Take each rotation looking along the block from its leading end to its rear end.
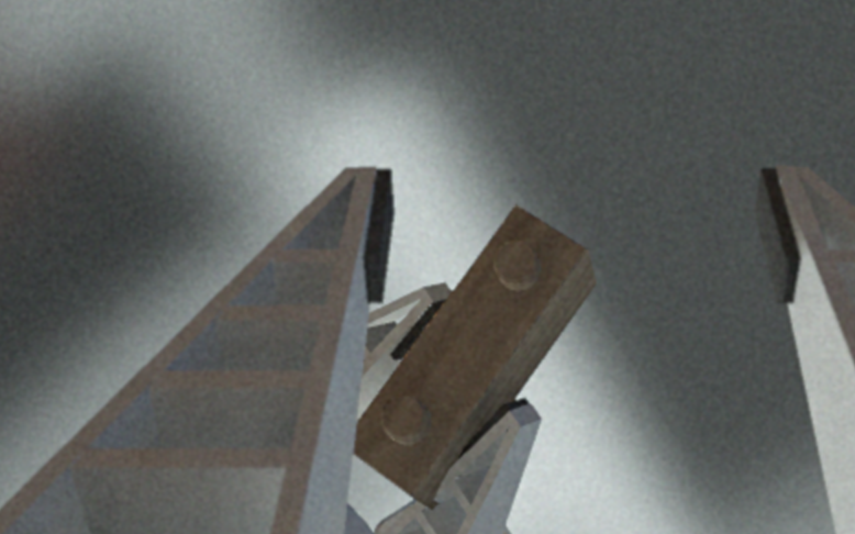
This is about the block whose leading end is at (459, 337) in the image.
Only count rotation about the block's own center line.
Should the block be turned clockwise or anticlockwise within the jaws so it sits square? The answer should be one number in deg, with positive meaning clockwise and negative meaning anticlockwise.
20
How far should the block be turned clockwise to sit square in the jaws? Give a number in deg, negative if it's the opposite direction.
20
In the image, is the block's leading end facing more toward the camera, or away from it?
Toward
